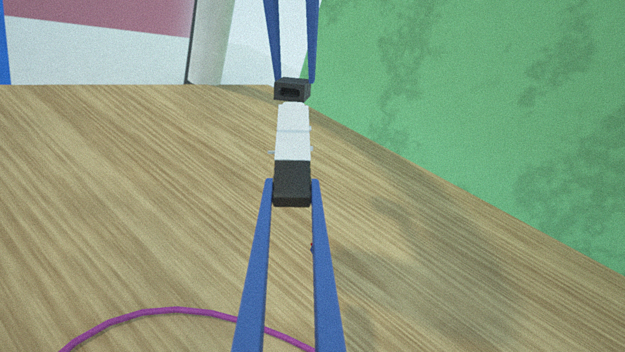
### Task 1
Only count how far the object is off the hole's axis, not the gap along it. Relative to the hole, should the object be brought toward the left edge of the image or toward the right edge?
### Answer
It should be brought toward the left edge.
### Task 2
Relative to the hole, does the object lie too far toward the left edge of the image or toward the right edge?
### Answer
It lies too far toward the right edge.
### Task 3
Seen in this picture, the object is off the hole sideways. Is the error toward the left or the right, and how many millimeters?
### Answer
Toward the right, 5.3 mm
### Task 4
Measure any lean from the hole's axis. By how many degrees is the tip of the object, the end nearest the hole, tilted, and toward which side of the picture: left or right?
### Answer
11.3° to the left
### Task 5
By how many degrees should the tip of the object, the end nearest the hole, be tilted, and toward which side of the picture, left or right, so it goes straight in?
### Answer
11.3° to the right
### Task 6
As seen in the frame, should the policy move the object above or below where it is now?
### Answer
Above
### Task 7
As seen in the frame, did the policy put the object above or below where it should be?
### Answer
Below
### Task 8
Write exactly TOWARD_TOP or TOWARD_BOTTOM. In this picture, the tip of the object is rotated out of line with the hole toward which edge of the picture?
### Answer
TOWARD_TOP
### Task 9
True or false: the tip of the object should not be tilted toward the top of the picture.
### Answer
True
